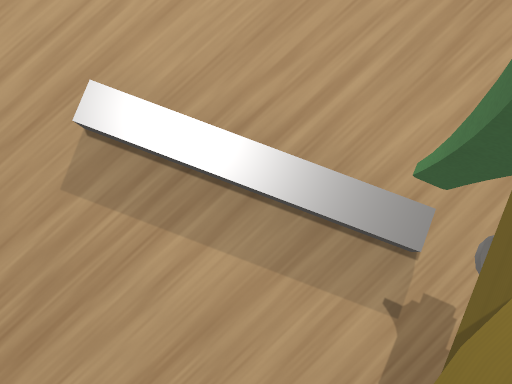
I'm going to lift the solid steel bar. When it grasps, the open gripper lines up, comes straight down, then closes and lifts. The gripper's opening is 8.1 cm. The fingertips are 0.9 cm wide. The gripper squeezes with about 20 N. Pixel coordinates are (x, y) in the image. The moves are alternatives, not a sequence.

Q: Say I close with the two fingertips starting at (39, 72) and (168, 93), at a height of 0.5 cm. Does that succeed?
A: No

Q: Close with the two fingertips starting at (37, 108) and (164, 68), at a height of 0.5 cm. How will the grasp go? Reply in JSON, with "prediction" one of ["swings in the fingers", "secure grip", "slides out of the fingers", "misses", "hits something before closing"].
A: {"prediction": "slides out of the fingers"}

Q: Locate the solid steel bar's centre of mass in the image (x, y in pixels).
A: (252, 166)

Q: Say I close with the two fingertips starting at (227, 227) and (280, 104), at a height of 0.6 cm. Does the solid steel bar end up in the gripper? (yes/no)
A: yes

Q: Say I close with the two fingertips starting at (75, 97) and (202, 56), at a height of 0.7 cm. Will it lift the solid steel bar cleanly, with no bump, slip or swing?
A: No.

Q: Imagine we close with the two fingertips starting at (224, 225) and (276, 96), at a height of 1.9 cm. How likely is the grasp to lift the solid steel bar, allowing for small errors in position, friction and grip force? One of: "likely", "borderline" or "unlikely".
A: borderline

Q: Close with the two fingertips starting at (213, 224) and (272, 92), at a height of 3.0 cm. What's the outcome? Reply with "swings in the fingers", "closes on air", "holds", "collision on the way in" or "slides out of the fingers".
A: closes on air

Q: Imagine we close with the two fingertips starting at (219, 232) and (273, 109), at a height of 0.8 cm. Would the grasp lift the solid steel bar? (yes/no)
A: yes

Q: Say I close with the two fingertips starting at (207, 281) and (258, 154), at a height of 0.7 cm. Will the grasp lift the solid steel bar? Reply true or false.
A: false

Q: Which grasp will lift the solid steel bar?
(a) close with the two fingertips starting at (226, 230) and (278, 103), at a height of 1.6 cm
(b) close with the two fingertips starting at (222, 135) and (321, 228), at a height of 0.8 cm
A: (a)

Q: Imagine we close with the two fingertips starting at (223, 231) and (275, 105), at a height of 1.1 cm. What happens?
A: It's held firmly, and lifts cleanly.

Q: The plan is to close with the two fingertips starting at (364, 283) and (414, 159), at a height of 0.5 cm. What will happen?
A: It swings in the fingers, since they grip too far from its center of mass.
